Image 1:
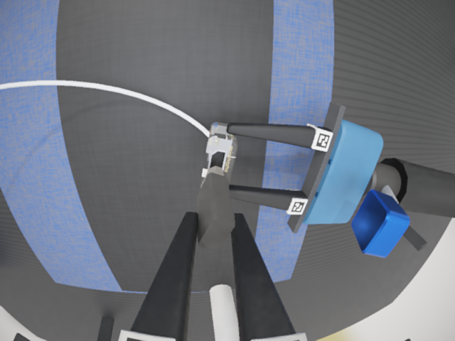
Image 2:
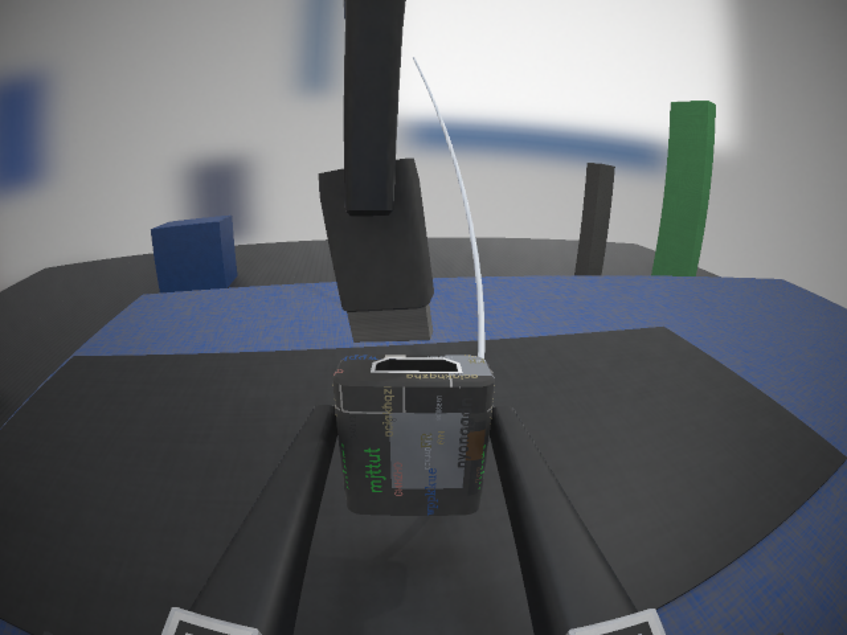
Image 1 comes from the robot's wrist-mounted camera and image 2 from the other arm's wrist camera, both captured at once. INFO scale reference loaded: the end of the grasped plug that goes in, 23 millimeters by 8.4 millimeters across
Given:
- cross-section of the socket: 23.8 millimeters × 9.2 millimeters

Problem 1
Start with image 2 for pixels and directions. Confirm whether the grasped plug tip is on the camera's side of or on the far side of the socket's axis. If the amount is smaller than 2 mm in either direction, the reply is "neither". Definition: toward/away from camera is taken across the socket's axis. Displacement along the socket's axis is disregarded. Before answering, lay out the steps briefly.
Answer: Image 2: tip at (394, 335), socket at (416, 365)
Image 1: tip at (210, 179), socket at (216, 166)
Let g be the gap along the axis, d the offset away from image 2's camera, and s the offset to the right in image 2
s ≈ -6.5 mm
In image 2 it looks 8.7 mm out along the axis: 0.92 g + 0.4 d + 0.01 s = 8.7
In image 1 it looks -3.8 mm across the axis (right is positive): -0.99 d + 0.13 s = -3.8
Solving: g = 8.2 mm, d = 3.0 mm
Final answer: Far side
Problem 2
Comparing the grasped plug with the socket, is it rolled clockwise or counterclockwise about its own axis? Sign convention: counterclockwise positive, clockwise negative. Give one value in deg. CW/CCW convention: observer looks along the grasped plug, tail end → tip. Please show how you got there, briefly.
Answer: Across its tip, its midline runs from (358, 336) to (432, 333)
Matched to the socket, that would run from (356, 340) to (433, 330)
So it's rolled about 12° clockwise
Final answer: -12
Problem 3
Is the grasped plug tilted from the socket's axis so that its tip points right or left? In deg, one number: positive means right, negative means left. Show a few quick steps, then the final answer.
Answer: Tip at (394, 335)
30 mm back along its center line: (377, 235)
If it were straight, that would be at (394, 232)
The difference has a component of 16.5 px left
At about 3.66 px/mm, that's 16.5 / 3.66 = 4.5 mm
Its tail end leans asin(4.5 / 30) = 9° that way, so its tip points right
Final answer: 9
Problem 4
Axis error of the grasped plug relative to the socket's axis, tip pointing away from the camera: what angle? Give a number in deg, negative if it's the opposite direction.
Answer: 6
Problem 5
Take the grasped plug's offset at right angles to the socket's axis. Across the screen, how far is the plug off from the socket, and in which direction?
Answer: 6.5 mm to the left
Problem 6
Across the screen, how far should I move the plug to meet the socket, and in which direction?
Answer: 6.5 mm to the right
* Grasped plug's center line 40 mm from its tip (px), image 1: (214, 222)
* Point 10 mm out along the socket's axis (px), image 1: (215, 172)
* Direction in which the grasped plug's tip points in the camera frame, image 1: [-0.12, -0.56, 0.82]
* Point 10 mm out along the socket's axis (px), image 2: (416, 332)
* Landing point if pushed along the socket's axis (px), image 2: (394, 361)
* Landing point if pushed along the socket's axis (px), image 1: (210, 174)
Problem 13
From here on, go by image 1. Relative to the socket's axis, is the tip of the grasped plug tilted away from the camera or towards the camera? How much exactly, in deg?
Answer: Towards, 9°
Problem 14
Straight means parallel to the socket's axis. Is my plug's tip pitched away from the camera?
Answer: No.
